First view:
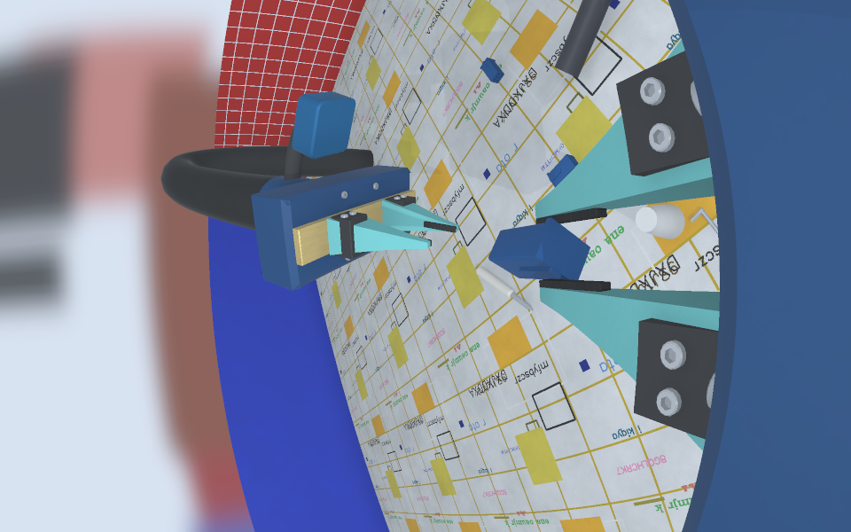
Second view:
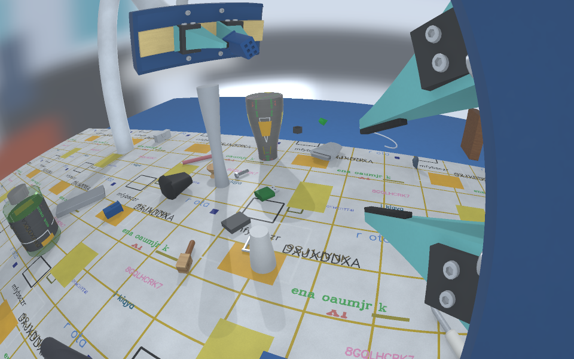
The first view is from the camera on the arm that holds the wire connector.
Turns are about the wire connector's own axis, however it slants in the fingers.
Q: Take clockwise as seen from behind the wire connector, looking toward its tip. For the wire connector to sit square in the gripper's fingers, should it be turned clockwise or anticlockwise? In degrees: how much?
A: anticlockwise, 31°

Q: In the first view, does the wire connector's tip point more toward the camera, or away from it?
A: away

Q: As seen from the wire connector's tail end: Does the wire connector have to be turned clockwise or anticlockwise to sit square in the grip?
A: anticlockwise
